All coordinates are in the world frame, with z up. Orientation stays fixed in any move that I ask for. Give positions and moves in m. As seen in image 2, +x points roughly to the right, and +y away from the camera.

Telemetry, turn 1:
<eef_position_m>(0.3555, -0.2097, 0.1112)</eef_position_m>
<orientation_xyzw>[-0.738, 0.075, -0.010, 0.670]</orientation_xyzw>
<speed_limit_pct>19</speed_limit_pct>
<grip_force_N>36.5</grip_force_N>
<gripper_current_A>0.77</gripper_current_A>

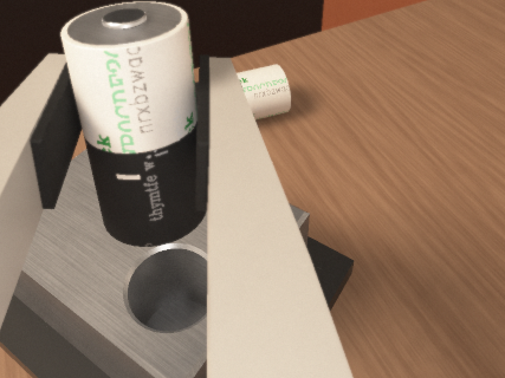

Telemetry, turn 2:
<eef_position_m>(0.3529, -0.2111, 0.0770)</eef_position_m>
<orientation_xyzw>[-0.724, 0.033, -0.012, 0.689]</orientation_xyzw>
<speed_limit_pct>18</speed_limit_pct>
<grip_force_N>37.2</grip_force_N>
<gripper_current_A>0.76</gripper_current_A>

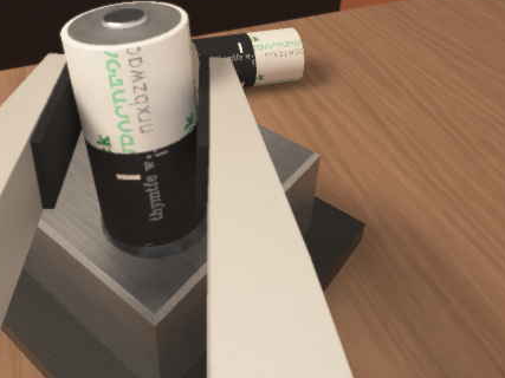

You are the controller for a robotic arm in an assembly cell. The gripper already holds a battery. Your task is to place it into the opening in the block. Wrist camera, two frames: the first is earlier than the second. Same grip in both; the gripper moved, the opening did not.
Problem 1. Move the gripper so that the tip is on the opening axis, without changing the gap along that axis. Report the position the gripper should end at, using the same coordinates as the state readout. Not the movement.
(0.3531, -0.2077, 0.0770)

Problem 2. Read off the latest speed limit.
18%
